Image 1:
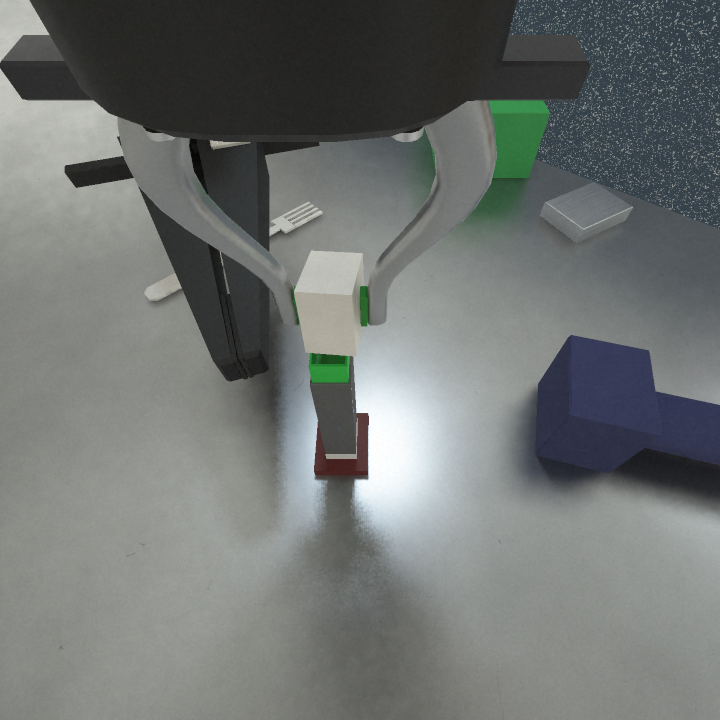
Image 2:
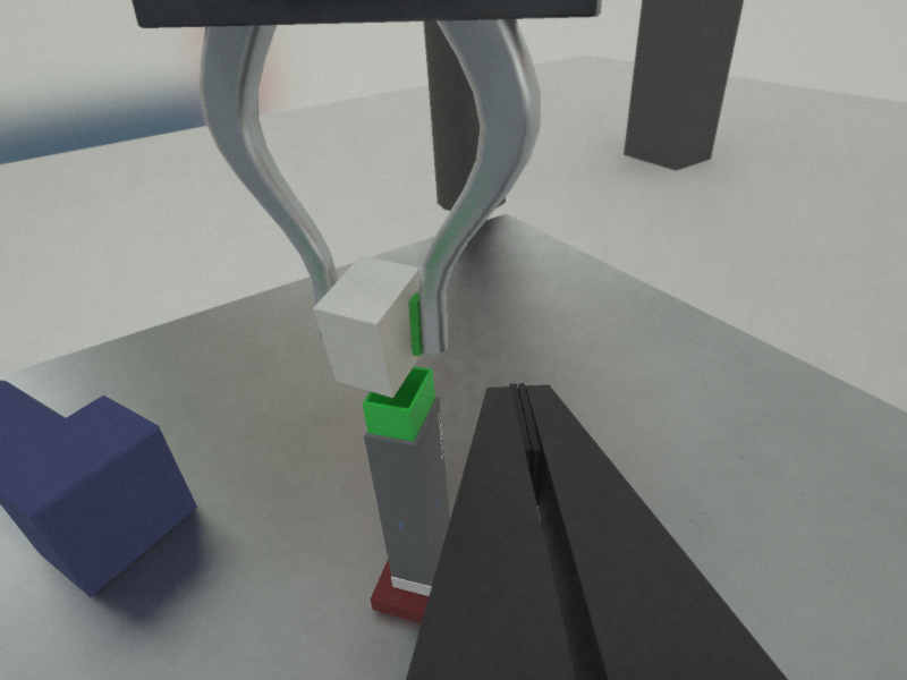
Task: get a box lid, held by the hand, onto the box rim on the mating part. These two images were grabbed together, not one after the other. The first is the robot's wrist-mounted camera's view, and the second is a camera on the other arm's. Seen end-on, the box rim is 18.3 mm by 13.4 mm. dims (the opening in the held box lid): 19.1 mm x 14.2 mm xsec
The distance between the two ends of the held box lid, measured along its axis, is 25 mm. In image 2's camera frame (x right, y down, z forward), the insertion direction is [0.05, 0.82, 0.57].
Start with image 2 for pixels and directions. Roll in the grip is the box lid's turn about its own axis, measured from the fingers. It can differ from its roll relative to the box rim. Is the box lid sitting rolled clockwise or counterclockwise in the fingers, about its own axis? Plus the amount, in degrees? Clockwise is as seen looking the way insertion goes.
7° clockwise
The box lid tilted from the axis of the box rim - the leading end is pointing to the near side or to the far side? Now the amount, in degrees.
8° to the far side
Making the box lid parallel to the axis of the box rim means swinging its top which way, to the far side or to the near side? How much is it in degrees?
8° to the far side
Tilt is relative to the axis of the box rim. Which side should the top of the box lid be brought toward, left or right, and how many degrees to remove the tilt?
Right, 3°
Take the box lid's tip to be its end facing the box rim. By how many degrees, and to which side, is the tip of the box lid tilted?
3° to the right
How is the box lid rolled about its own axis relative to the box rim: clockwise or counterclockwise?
Clockwise
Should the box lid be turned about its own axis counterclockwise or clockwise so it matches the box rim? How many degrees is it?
7° counterclockwise
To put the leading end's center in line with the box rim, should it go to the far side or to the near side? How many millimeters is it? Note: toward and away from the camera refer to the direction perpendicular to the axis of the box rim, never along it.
1.7 mm to the near side
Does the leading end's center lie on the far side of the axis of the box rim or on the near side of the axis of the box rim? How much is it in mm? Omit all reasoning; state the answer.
1.7 mm to the far side
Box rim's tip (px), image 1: [329, 345]
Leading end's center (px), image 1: [336, 332]
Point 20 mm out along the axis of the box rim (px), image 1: [324, 307]
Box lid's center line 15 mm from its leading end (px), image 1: [333, 297]
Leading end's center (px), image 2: [384, 361]
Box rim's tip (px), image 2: [398, 385]
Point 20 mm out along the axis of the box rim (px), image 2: [390, 324]
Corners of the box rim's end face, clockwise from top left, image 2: [388, 362], [432, 368], [409, 411], [362, 403]
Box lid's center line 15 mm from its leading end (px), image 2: [375, 319]
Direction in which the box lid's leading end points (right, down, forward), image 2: [0.07, 0.72, 0.69]
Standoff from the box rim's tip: 7.6 mm
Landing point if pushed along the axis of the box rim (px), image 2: [388, 383]
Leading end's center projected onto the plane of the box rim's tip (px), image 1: [338, 346]
